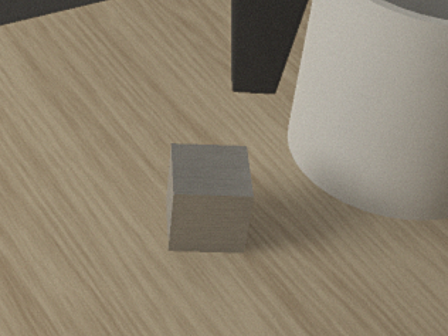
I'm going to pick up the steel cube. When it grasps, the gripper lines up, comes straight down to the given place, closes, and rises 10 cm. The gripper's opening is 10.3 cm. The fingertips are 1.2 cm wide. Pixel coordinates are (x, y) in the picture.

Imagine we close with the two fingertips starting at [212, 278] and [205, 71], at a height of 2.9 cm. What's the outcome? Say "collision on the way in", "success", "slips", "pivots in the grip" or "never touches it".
never touches it
